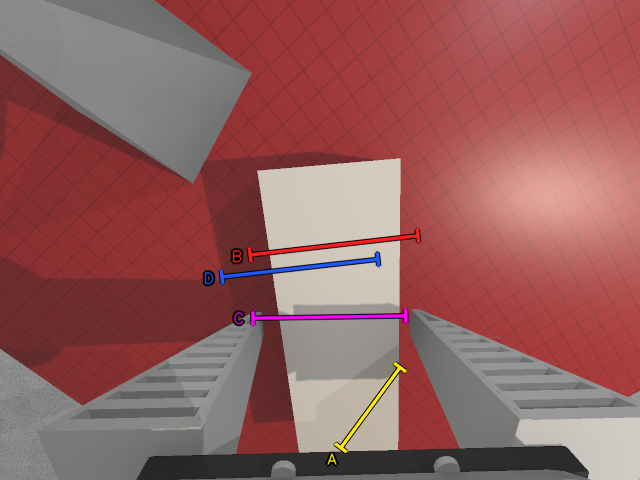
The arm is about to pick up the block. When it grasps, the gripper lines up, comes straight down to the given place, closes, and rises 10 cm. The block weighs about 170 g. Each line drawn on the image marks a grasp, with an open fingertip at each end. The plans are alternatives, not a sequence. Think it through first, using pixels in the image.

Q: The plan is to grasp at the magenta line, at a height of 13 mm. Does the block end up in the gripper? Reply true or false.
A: Open fingertips: (252, 318) and (405, 315)
Way in: clear.
The fingers overlap it by 13 mm from their tips.
Width at the pads: 49 mm
Once gripped, the pads press on it head-on.
Weight: about 170 g
Center of mass: (338, 324), 5 mm horizontally from the middle of where it's gripped
The pads can hold that.
Answer: true

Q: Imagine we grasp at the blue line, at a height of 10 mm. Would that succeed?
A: Open fingertips: (222, 276) and (377, 259)
Way in: a finger hits the block at (388, 288).
Answer: No
